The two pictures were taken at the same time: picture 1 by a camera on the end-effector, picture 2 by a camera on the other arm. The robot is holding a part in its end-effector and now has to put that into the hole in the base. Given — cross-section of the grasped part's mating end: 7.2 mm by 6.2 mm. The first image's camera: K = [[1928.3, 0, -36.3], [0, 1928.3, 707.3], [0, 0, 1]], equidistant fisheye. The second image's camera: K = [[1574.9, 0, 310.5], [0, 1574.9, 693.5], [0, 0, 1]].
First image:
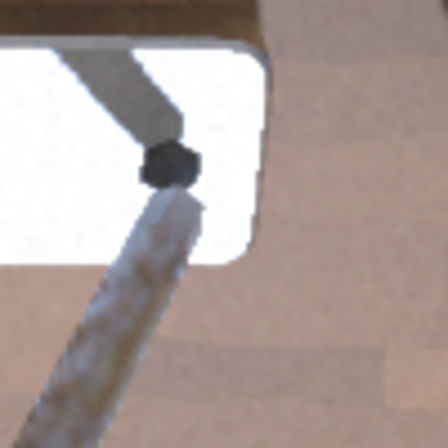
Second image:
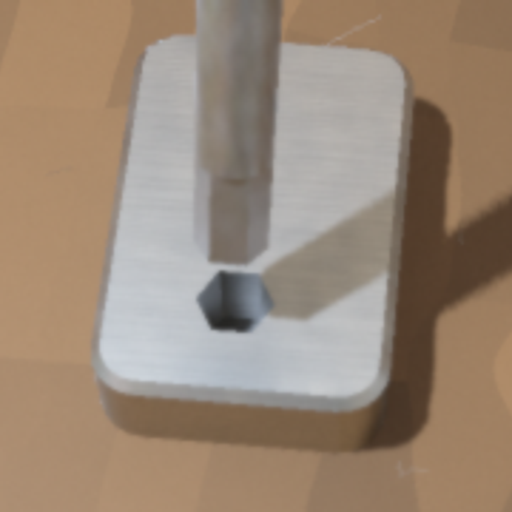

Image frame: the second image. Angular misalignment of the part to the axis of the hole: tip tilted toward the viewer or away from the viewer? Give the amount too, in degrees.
Toward, 18°

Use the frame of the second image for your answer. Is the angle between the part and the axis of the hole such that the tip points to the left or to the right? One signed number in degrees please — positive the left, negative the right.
6

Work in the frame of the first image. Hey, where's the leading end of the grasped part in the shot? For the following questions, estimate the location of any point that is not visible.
[177, 210]

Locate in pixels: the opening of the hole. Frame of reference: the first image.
[170, 168]

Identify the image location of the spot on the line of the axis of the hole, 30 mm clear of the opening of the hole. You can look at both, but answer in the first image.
[195, 319]

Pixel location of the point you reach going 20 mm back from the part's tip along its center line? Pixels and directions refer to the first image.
[130, 301]

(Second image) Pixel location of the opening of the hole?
[235, 301]

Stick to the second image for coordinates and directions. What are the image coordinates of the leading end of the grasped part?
[230, 247]

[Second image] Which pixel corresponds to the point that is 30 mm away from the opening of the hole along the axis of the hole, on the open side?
[219, 98]

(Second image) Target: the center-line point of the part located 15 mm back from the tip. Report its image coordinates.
[236, 105]

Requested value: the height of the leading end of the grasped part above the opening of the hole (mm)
9.2 mm

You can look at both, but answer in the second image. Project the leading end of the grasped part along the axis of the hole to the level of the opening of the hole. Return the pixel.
[235, 301]

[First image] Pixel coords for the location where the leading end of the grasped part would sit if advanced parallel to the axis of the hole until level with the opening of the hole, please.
[170, 168]

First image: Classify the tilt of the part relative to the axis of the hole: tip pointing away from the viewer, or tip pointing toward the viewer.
Away

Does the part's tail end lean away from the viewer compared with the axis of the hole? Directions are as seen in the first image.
No

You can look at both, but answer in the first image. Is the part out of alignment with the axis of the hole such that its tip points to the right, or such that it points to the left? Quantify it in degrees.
Right, 18°

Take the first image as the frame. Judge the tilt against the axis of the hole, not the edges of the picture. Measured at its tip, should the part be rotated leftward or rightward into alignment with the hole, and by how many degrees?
Leftward, 18°
